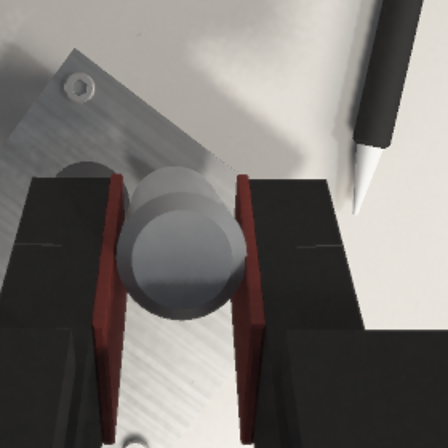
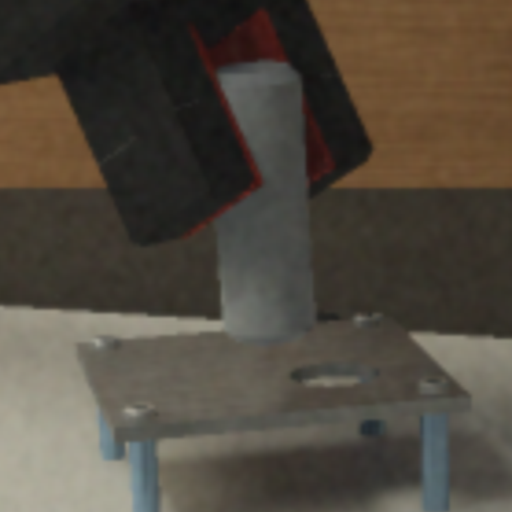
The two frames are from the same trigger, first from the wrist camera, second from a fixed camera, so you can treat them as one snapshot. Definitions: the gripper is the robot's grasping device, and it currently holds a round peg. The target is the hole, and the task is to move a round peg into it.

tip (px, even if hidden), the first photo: (174, 209)
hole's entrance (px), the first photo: (87, 203)
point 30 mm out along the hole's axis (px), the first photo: (64, 226)
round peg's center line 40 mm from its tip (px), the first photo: (180, 249)
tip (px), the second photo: (270, 336)
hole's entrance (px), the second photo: (334, 373)
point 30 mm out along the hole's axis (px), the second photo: (329, 213)
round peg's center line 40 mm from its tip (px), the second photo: (255, 111)
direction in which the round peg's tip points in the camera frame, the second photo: [0.07, 0.92, 0.39]
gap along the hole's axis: 10.9 mm
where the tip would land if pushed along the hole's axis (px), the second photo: (272, 395)
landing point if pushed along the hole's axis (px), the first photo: (175, 202)
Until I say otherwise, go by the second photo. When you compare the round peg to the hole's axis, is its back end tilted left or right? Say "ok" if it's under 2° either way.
ok
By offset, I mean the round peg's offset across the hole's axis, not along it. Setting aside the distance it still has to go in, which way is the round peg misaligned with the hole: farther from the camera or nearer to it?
Nearer
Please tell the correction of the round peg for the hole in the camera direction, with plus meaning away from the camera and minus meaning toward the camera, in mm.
+13.1 mm
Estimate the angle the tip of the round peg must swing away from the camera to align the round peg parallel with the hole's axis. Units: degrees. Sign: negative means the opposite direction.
-1
